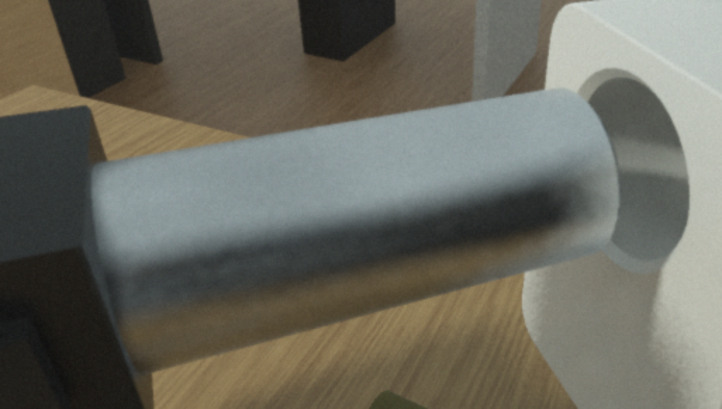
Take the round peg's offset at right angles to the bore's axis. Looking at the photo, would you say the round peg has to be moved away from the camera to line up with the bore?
Yes

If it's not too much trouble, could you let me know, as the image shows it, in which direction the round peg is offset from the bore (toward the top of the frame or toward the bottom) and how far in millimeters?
Toward the top of the frame, 2.1 mm
